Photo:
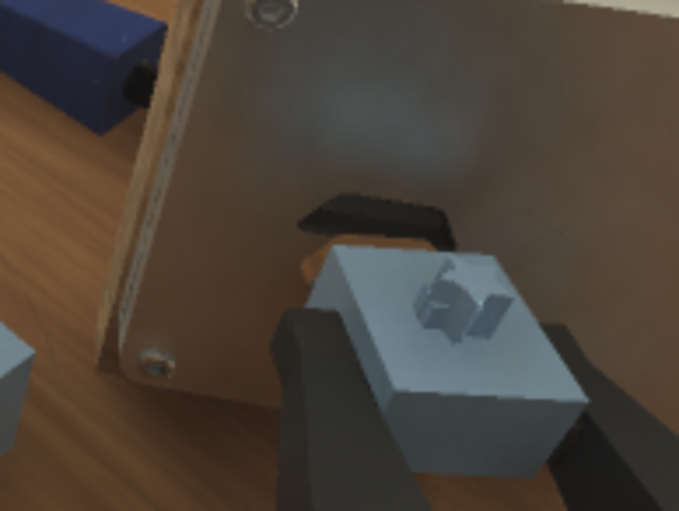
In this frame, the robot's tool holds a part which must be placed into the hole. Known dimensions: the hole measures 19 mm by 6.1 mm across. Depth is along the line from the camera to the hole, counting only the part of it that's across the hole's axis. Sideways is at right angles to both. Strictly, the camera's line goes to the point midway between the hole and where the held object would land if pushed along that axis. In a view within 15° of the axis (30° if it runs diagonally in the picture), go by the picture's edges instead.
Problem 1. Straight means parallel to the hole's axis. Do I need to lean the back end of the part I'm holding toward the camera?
Yes.
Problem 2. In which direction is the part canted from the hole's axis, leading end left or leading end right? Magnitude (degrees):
7.8° left
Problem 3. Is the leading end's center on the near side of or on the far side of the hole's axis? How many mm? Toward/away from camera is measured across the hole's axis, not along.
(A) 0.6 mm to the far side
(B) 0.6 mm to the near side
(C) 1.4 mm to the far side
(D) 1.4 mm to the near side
C
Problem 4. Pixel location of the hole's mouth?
(382, 222)
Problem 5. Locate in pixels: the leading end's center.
(376, 252)
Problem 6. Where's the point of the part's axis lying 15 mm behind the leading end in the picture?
(421, 343)
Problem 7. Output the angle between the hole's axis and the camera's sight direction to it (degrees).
42.0
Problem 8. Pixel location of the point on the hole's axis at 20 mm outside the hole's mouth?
(416, 337)
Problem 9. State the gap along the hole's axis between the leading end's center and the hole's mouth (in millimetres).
3.8
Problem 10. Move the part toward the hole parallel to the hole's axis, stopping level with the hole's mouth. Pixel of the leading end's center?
(371, 233)
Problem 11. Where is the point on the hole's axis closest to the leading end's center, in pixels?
(388, 242)
